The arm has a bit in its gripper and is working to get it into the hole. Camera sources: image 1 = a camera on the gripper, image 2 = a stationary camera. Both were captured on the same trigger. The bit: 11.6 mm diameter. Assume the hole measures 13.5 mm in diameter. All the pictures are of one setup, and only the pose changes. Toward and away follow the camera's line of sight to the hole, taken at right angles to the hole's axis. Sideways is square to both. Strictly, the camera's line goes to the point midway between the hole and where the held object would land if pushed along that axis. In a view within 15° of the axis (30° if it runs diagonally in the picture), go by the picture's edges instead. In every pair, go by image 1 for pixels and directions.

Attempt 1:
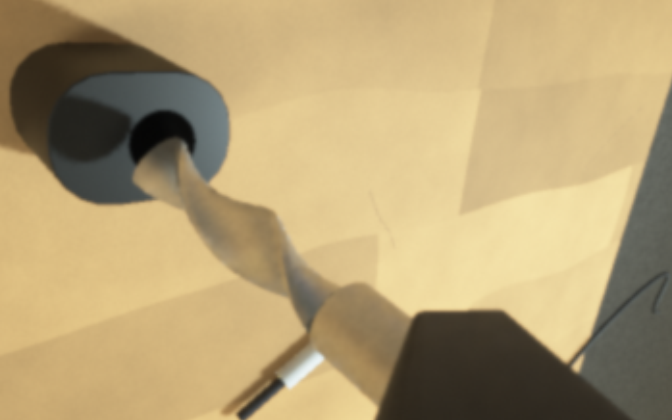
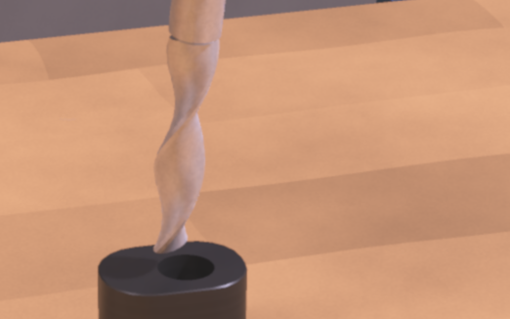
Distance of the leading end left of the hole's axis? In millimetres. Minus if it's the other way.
4

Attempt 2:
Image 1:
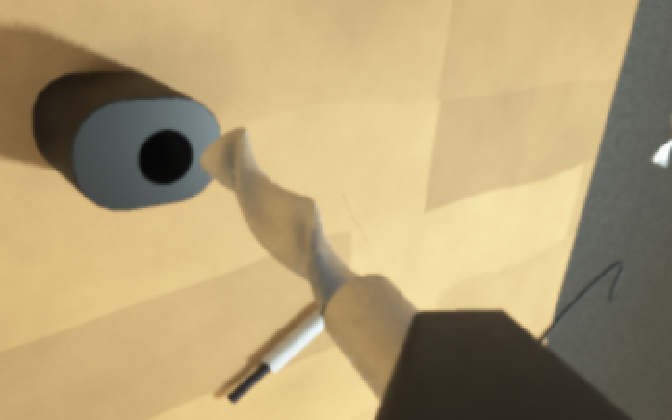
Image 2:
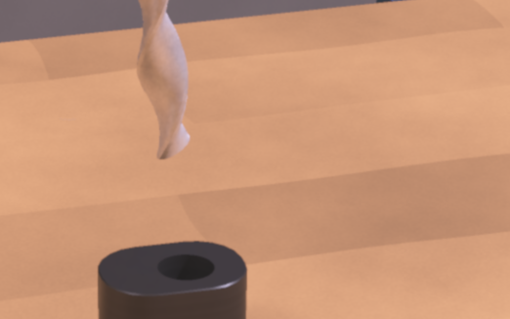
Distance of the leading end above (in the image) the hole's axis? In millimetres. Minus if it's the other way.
8

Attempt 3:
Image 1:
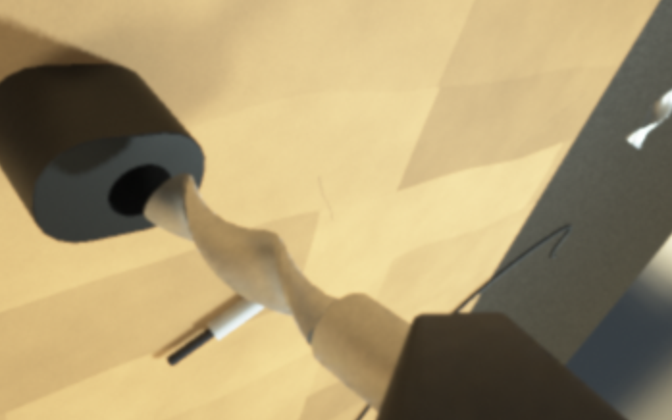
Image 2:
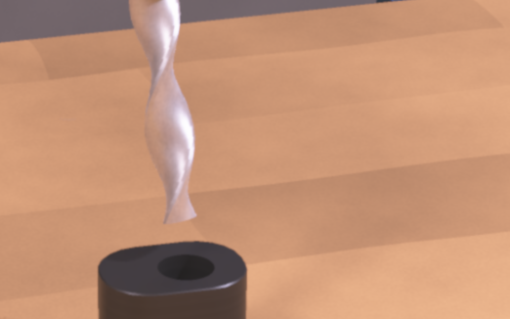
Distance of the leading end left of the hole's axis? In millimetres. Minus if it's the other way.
-4

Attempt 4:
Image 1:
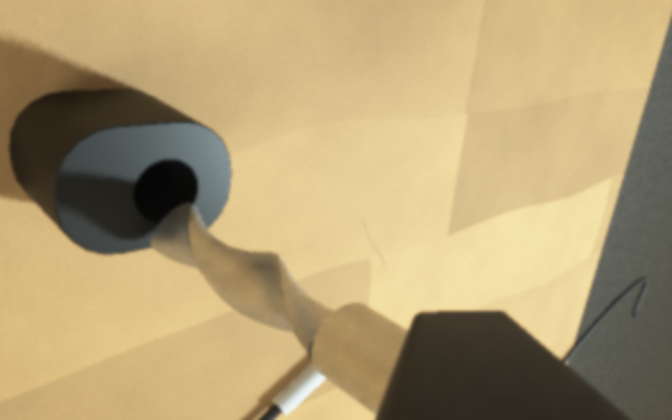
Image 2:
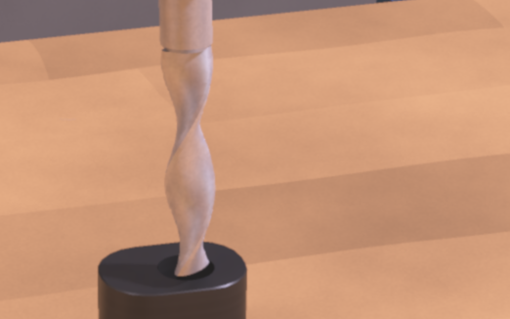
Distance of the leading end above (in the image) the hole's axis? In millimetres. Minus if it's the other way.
-5

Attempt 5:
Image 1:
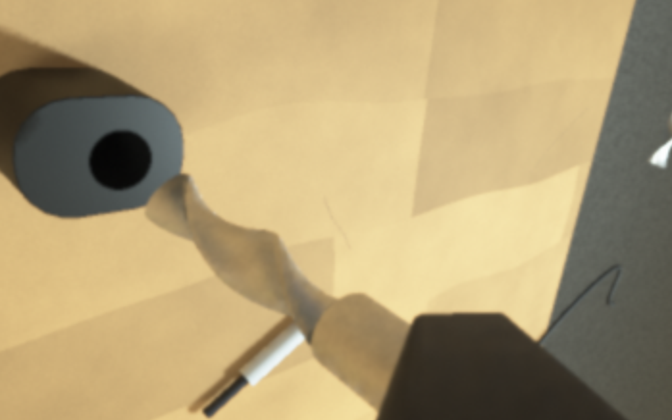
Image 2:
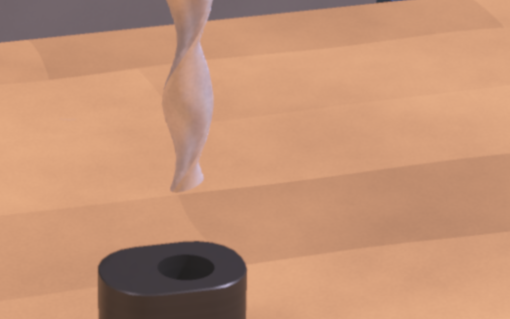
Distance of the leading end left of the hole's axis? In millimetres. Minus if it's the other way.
0

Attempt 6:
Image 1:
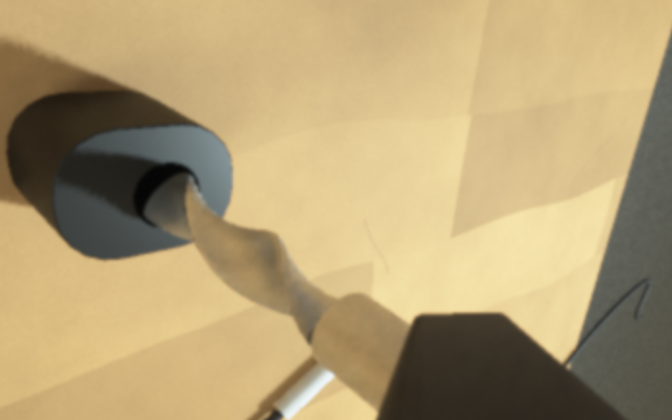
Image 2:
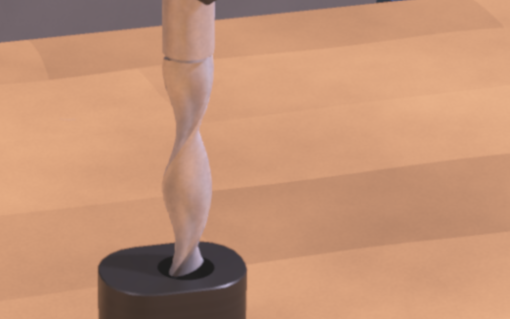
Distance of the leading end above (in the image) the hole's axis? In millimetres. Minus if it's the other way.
0
